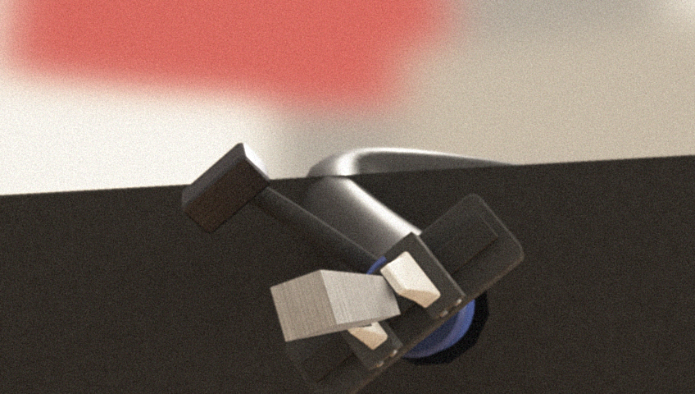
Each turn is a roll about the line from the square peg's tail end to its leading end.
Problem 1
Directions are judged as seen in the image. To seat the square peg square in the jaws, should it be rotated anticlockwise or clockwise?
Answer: anticlockwise
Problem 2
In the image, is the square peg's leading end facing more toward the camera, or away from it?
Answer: toward
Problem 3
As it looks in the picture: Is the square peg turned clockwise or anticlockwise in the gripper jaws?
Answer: clockwise
